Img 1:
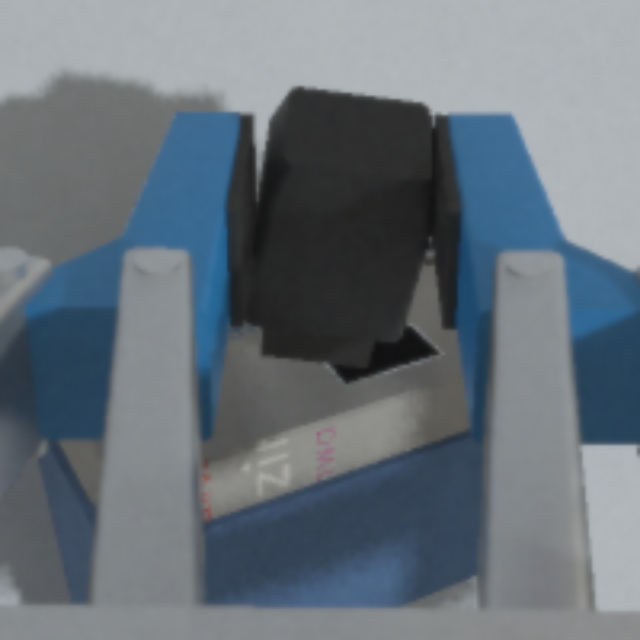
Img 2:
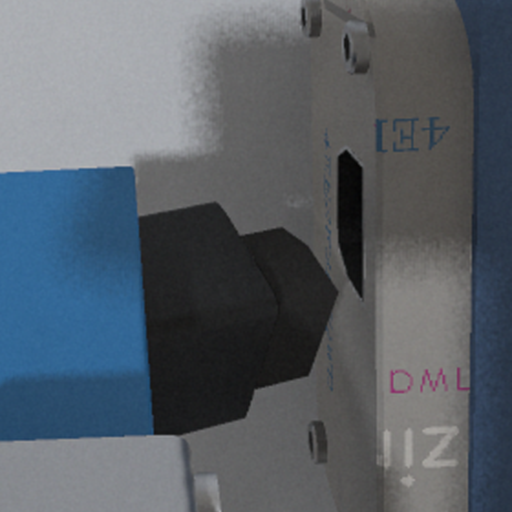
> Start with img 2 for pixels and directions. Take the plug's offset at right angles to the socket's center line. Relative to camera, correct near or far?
Near

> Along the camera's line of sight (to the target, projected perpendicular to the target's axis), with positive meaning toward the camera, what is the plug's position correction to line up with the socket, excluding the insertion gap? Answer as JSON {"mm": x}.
{"mm": 3.2}

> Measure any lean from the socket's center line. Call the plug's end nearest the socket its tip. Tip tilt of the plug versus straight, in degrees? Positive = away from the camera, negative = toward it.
+19°

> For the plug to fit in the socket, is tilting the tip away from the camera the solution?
No

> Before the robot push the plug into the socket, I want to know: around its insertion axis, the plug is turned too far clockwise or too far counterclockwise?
Too far clockwise

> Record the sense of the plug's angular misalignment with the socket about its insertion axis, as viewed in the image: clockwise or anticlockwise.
clockwise

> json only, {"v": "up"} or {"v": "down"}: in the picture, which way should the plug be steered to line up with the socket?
{"v": "up"}

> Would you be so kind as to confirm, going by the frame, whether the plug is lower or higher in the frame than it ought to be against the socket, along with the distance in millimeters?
Lower, 8.6 mm

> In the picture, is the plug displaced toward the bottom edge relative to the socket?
Yes

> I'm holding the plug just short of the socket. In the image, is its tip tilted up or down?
Up

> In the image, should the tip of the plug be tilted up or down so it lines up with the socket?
down
